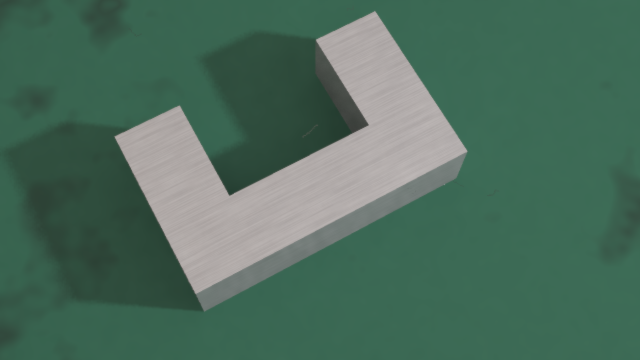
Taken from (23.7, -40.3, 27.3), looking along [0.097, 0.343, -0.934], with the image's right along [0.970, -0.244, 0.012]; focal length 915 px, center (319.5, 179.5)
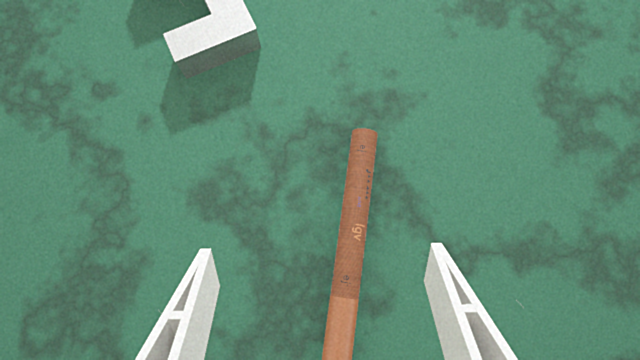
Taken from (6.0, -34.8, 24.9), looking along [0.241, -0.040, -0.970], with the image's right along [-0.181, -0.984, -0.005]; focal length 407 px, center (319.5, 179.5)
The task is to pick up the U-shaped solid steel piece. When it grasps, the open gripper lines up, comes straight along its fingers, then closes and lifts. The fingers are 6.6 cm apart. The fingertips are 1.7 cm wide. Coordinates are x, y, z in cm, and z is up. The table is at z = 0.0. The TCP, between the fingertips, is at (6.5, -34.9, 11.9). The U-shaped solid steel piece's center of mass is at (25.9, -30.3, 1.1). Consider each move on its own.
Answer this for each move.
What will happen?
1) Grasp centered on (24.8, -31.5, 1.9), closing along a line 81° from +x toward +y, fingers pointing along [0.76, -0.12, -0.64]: It swings in the fingers, since they grip too far from its center of mass.
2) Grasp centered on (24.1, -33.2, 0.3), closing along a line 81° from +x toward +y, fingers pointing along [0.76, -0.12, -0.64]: A finger hits the U-shaped solid steel piece on the way in.
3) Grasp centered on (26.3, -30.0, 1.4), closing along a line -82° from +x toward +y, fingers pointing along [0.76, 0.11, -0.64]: It's held firmly, and lifts cleanly.
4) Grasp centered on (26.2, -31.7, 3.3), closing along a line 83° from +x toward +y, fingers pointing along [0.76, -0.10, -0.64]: The fingers miss it, and close on air.
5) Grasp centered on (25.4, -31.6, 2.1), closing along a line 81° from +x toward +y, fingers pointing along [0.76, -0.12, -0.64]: It swings in the fingers, since they grip too far from its center of mass.
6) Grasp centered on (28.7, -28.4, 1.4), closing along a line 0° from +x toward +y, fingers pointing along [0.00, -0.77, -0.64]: It's held firmly, and lifts cleanly.
